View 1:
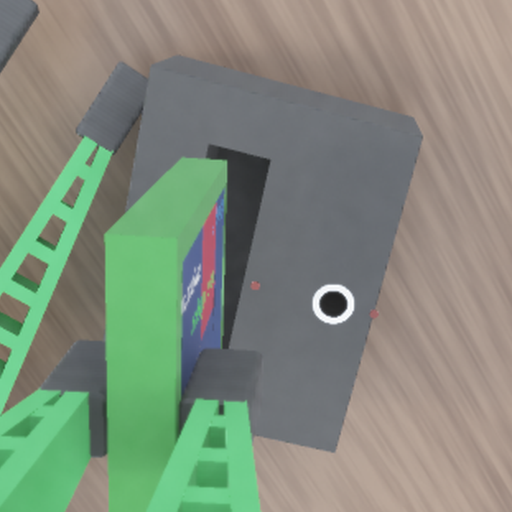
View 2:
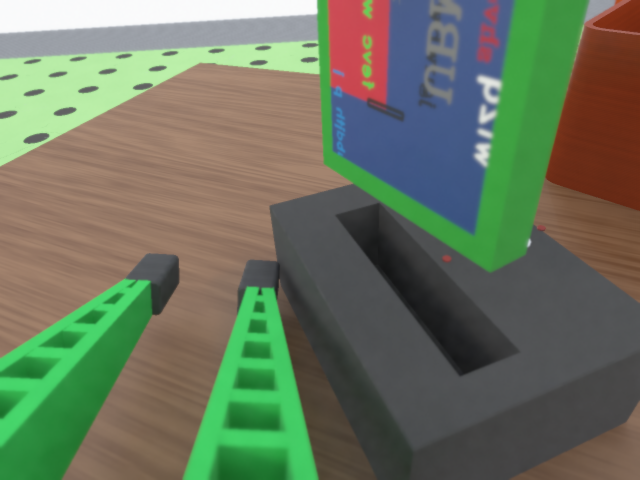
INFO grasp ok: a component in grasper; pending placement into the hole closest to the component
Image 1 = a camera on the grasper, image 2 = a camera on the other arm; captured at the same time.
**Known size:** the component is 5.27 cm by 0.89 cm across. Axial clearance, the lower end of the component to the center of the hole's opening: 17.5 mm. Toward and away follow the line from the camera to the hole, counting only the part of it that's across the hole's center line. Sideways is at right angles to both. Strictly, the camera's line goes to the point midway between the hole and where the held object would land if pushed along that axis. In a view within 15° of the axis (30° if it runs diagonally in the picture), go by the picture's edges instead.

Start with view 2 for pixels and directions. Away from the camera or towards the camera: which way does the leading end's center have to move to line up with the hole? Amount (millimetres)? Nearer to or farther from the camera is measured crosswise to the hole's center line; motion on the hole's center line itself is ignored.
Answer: Towards, 2.2 mm
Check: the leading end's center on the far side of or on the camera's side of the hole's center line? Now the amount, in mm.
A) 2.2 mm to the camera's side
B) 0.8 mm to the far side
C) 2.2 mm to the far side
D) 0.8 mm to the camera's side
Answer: C
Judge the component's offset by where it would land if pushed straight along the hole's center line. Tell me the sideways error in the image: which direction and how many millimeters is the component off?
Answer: Left, 1.9 mm
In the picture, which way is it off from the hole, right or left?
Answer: left
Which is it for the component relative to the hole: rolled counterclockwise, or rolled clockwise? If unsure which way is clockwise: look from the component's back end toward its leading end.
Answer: Counterclockwise
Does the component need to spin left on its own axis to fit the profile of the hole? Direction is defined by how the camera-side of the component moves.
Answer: Yes
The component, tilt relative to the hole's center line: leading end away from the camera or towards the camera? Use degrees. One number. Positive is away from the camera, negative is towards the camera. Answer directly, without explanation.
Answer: -3
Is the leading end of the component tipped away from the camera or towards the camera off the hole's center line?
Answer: Towards
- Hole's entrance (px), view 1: (213, 275)
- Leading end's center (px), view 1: (202, 287)
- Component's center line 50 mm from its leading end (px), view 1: (163, 378)
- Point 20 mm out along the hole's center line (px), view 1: (199, 304)
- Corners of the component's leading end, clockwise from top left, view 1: (181, 157), (227, 160), (220, 406), (178, 404)
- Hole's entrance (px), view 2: (411, 271)
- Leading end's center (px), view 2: (407, 201)
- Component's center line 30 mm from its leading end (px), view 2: (417, 53)
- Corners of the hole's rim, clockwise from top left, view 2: (334, 214), (379, 202), (521, 352), (459, 376)
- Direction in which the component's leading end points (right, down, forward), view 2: [0.04, 0.82, 0.57]
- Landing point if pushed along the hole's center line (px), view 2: (403, 264)
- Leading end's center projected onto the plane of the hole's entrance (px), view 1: (214, 262)
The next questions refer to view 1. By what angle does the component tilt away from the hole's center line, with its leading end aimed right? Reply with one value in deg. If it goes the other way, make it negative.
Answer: -1
